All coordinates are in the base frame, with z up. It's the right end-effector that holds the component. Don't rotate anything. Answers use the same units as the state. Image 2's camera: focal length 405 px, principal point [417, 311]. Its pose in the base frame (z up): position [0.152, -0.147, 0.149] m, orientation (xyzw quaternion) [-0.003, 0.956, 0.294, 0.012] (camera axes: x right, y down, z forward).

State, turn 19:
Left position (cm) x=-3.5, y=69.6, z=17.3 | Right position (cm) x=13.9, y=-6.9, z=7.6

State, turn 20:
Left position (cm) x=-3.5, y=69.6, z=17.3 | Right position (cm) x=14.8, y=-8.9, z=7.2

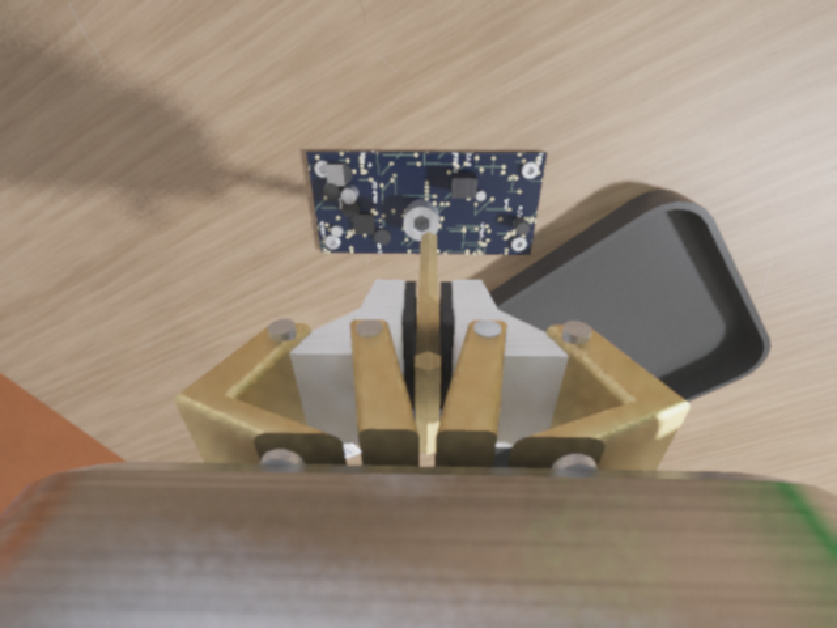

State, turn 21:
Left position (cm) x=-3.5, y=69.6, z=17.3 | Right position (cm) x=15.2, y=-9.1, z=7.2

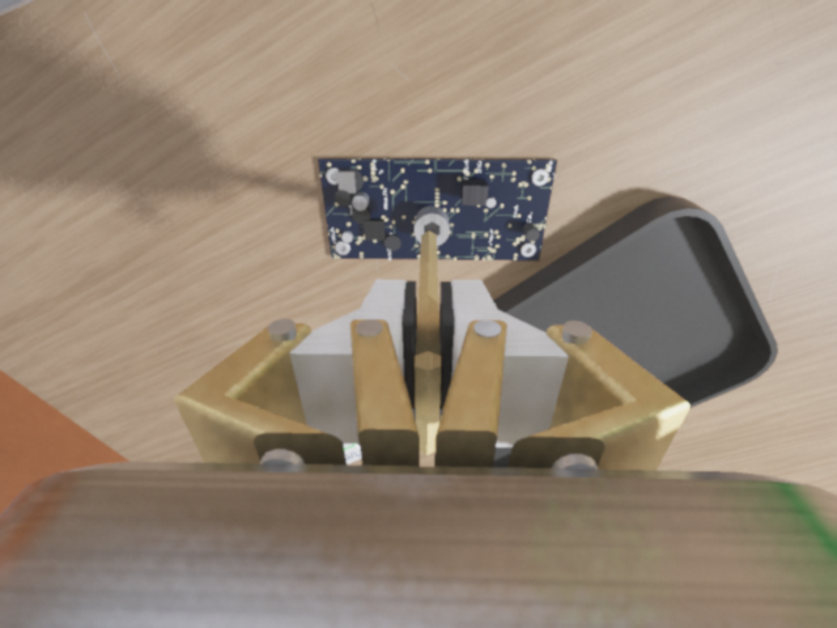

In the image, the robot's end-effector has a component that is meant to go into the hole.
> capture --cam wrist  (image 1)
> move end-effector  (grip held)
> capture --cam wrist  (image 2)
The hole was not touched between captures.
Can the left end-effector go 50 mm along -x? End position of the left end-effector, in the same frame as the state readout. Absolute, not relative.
x=-8.5, y=69.6, z=17.3

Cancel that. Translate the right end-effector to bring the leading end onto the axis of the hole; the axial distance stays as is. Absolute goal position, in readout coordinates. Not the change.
x=15.1, y=-8.9, z=7.2
